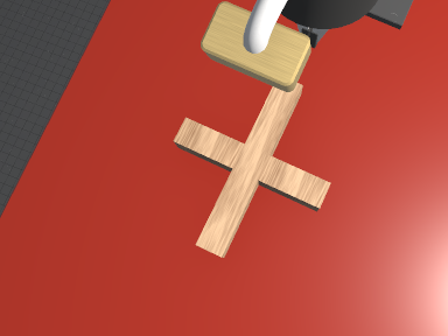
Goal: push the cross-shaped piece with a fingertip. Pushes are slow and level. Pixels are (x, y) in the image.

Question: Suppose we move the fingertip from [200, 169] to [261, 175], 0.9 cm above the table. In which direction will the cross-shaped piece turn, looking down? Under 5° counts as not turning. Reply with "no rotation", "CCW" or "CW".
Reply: CCW
